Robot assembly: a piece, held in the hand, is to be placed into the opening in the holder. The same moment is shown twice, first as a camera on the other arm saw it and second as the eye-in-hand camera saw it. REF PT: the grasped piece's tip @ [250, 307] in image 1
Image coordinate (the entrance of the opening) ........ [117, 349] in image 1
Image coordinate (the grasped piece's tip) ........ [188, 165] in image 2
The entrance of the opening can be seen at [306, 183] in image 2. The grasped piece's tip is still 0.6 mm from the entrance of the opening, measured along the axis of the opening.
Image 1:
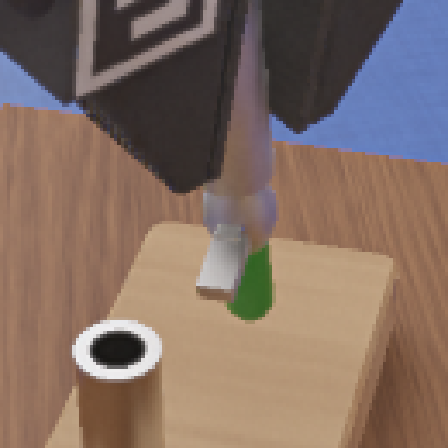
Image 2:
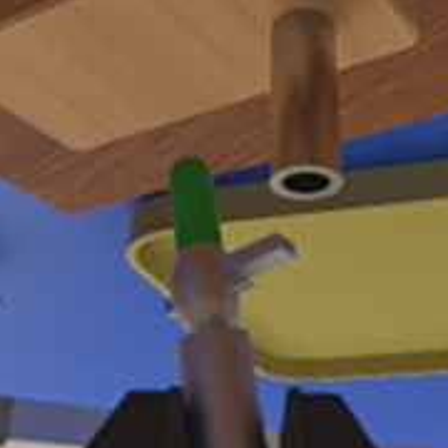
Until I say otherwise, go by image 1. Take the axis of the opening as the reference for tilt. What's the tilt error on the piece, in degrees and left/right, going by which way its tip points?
5° right
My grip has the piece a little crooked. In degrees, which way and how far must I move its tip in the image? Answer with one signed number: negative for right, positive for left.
5°
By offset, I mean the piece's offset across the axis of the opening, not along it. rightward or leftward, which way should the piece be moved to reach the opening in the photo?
leftward
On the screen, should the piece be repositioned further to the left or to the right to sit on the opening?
It should be repositioned further to the left.
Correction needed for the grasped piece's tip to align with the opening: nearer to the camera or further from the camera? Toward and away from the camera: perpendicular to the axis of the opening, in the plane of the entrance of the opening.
Nearer
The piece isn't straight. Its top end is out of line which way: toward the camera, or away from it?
toward
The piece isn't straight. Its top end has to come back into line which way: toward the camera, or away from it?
away
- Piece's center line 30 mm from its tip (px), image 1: [230, 129]
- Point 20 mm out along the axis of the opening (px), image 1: [109, 213]
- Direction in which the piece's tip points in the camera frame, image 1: [0.15, 0.64, 0.75]
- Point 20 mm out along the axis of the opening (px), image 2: [309, 327]
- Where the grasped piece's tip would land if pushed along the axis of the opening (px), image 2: [188, 161]
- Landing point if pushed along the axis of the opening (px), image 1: [250, 311]
